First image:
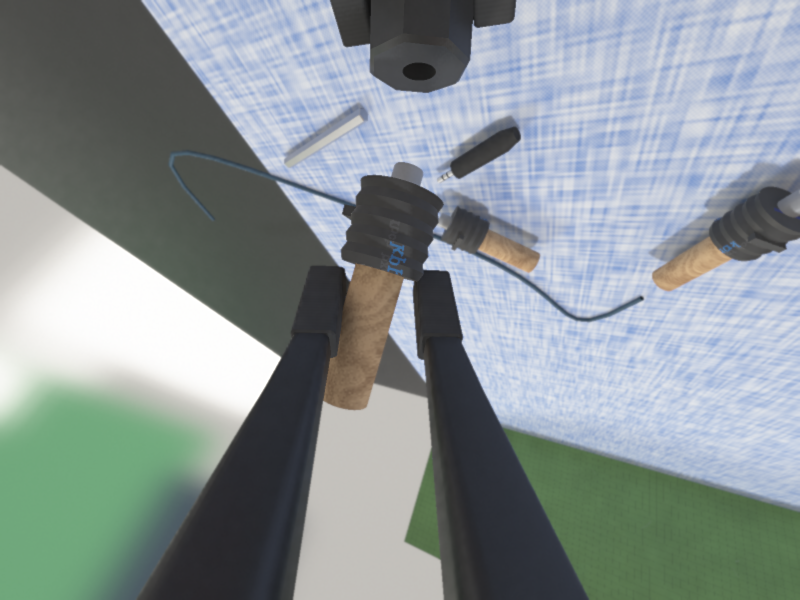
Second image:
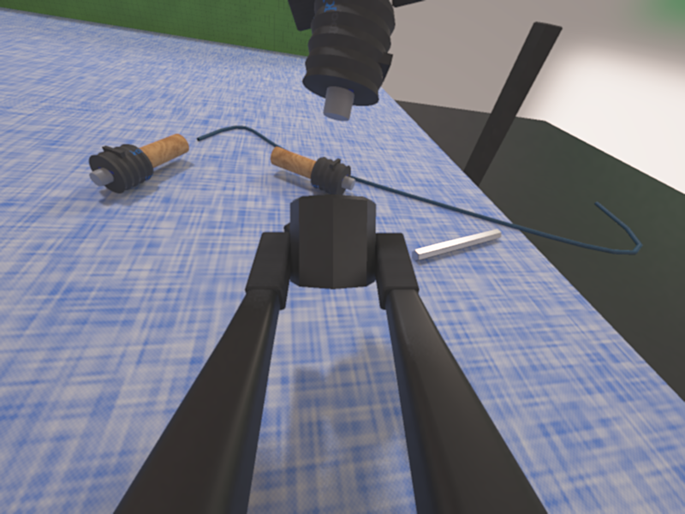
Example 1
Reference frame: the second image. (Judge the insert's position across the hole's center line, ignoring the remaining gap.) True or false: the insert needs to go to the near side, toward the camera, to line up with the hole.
False
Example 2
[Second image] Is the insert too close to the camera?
Yes.
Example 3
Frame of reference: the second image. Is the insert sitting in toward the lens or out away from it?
in
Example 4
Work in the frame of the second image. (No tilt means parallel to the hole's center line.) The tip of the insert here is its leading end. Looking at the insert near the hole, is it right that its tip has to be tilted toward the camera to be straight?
Yes
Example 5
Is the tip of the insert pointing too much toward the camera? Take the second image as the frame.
No
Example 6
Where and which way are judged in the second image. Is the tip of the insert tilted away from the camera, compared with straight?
Yes
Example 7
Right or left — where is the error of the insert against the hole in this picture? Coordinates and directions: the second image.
Right
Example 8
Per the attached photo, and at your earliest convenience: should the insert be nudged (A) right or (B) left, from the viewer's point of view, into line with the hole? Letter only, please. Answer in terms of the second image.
B
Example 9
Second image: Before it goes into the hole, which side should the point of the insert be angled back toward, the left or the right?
It should be angled back toward the right.
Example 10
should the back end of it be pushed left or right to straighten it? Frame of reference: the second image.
left
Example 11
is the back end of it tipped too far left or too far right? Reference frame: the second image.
right
